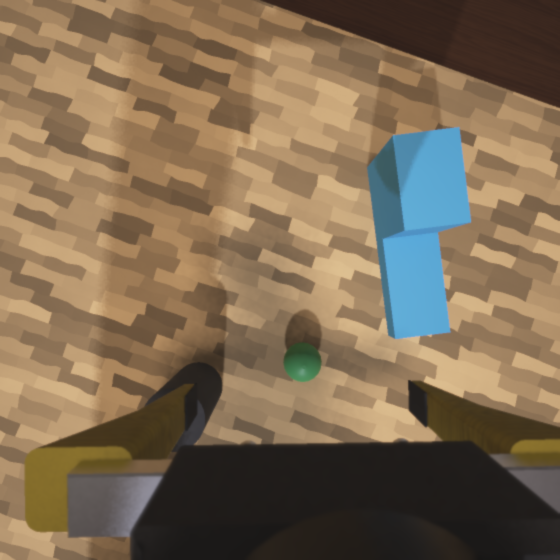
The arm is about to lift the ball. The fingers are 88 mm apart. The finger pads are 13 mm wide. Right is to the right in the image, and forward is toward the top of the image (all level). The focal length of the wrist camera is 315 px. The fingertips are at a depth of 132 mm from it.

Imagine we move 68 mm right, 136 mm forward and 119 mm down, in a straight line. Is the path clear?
No.

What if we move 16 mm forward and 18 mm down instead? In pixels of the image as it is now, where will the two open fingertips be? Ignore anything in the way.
(207, 350) and (392, 348)

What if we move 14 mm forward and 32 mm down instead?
(213, 347) and (382, 345)
